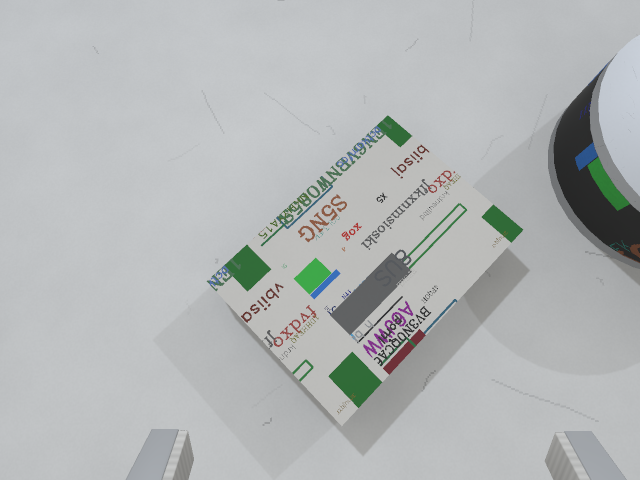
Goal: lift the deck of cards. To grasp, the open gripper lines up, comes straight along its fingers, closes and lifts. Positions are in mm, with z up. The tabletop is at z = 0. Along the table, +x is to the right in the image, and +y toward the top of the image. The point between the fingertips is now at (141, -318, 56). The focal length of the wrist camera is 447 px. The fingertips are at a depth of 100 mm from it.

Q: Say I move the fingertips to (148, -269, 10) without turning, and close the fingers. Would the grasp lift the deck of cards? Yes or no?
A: No

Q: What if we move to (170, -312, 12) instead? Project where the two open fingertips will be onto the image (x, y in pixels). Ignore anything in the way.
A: (322, 403) and (570, 404)

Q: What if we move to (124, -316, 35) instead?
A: (153, 422) and (448, 424)

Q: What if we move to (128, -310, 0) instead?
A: (203, 392) and (431, 393)

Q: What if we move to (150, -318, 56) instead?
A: (231, 443) and (588, 445)

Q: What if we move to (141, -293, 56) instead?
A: (200, 329) and (533, 330)

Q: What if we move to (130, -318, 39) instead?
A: (169, 433) and (474, 434)
